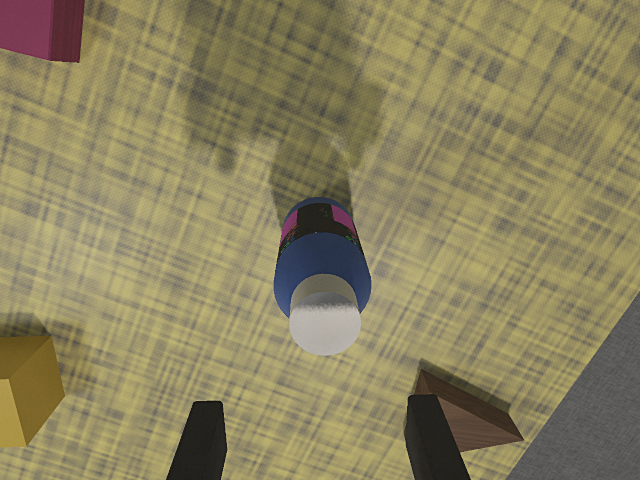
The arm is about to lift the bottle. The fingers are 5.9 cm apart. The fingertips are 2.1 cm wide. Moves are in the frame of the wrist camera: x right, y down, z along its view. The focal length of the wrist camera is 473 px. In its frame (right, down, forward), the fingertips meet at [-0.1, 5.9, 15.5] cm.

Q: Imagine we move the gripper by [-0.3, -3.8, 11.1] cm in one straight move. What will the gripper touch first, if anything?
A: The bottle

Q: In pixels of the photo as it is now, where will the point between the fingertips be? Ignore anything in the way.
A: [312, 278]

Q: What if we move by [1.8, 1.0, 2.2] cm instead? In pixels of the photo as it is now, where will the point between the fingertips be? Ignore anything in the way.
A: [363, 424]

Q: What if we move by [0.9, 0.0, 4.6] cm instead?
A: [337, 379]

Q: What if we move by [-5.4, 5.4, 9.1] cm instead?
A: [213, 457]

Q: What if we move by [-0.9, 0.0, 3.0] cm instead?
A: [294, 391]
